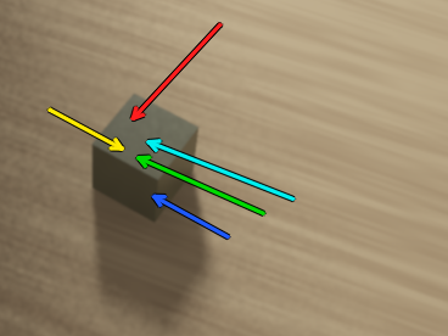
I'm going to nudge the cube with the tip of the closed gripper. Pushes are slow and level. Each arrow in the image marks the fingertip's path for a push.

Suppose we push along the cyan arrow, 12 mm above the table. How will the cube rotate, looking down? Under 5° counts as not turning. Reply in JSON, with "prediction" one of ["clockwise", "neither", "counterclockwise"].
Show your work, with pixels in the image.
The push goes from [293, 198] to [148, 142].
In the image, it goes mostly left.
The center of mass is at [144, 157].
The push's line passes above the center of mass.
Pushing left, above the center of mass, turns it counterclockwise.
Answer: {"prediction": "counterclockwise"}
